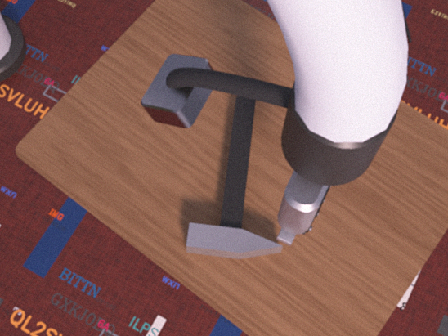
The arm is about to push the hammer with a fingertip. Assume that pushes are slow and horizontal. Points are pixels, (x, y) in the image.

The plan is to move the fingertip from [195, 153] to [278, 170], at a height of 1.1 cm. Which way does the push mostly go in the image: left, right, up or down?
right

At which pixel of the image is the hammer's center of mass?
[226, 234]

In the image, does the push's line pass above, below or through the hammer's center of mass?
Above it

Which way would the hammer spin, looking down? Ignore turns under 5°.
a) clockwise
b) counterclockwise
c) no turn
a
